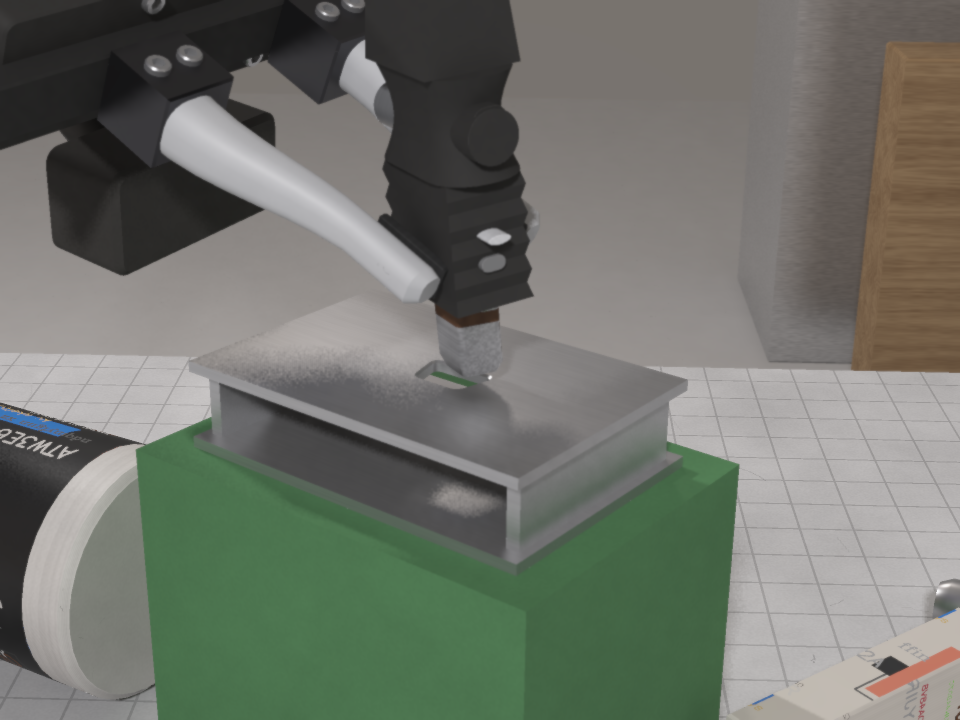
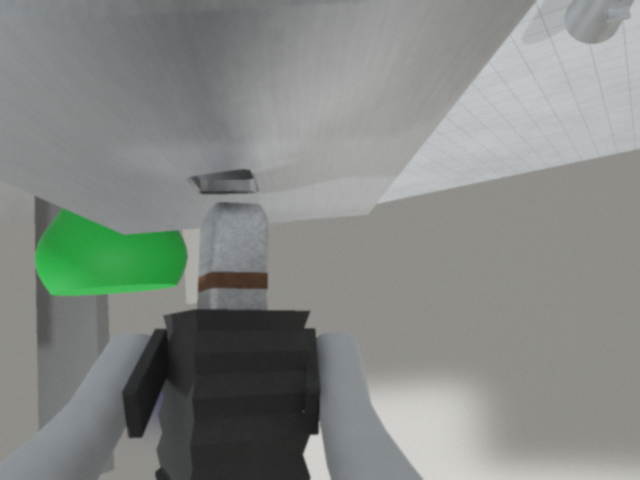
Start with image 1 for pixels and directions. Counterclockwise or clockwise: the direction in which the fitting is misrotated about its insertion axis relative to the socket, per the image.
clockwise

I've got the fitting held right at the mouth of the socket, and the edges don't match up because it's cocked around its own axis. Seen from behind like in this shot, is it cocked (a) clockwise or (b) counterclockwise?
a

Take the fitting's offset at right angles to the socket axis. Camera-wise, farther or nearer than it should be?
Nearer

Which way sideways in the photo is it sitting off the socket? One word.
right

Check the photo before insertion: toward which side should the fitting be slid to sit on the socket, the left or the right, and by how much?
The left, 4.0 mm

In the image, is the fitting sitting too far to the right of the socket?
Yes

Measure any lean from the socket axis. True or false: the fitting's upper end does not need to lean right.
false

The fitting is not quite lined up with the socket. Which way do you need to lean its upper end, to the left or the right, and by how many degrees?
To the right, 5°

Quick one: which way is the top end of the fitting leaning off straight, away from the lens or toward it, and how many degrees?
Toward the lens, 2°

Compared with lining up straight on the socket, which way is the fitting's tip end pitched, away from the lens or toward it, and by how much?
Away from the lens, 2°

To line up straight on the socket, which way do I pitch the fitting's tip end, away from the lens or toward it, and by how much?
Toward the lens, 2°
